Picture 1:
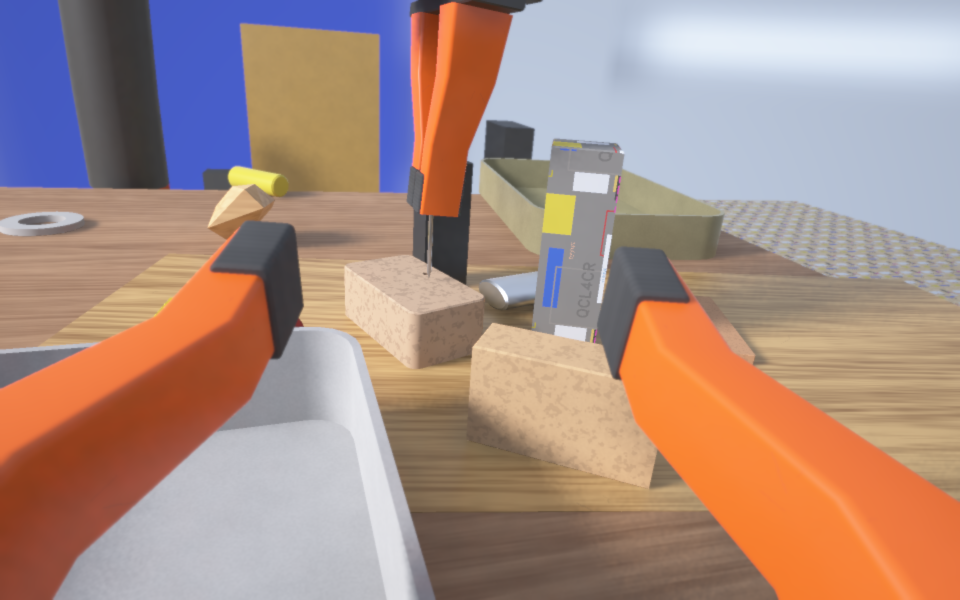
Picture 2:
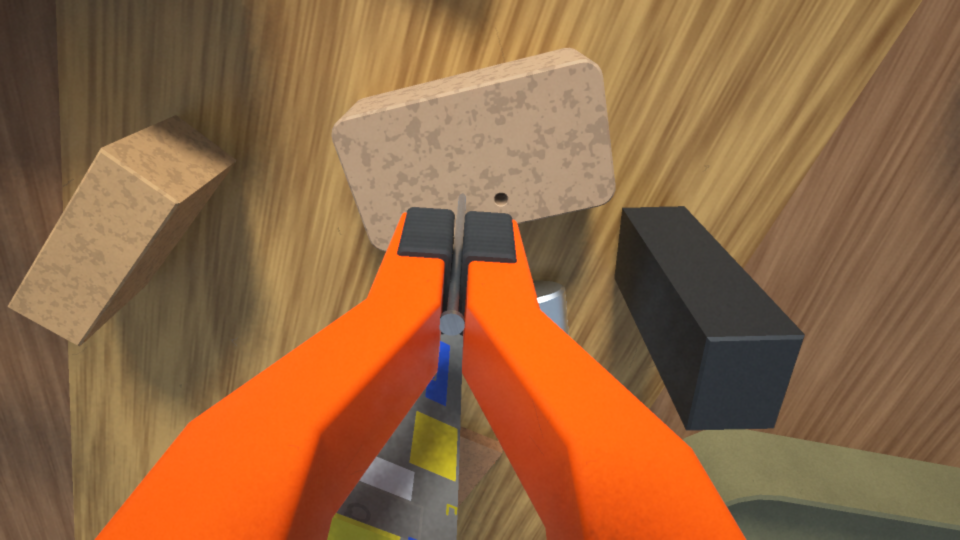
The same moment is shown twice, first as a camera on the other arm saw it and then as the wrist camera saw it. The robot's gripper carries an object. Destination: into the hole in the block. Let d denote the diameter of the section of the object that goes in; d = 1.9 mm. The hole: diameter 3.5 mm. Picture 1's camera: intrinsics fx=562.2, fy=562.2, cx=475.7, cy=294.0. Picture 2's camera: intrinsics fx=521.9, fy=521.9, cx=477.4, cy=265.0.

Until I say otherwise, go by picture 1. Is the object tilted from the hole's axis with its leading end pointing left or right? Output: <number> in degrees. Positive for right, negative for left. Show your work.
Leading end at (428, 277)
20 mm back along its center line: (430, 233)
If it were straight, that would be at (430, 233)
The difference has a component of 0.1 px right
At about 2.36 px/mm, that's 0.1 / 2.36 = 0.0 mm
Its rear end leans asin(0.0 / 20) = 0° that way
Answer: 0

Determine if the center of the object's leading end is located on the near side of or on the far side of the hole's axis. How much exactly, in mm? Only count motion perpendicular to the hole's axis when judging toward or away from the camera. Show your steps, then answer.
Picture 1: leading end at (428, 277), hole at (426, 273)
Picture 2: leading end at (462, 193), hole at (501, 199)
Let g be the gap along the axis, d the offset away from picture 1's camera, and s the offset to the right in picture 1
s ≈ 1.1 mm
In picture 1 it looks -1.8 mm out along the axis: 0.94 g + 0.34 d = -1.8
In picture 2 it looks -9.4 mm across the axis (right is positive): 0.89 d - 0.45 s = -9.4
Solving: g = 1.7 mm, d = -10.0 mm
Answer: 10.0 mm to the near side

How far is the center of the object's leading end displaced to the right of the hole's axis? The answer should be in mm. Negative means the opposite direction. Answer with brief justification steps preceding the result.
Leading end at (428, 277), hole at (426, 273)
Gap along the axis ≈ 1.6 mm
Pushed straight in, it lands at (428, 281)
Its miss has a component of 2.5 px right
Scale that way ≈ 2.24 px/mm
Offset = 2.5 / 2.24 = 1.1 mm
Answer: 1.1
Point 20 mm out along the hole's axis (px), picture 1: (427, 231)
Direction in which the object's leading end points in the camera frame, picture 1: [-0.07, 0.92, 0.38]
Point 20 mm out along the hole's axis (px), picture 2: (505, 232)
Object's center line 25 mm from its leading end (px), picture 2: (459, 235)
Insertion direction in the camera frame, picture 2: [0.00, -0.48, 0.88]
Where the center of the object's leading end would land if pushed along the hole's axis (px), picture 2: (462, 191)
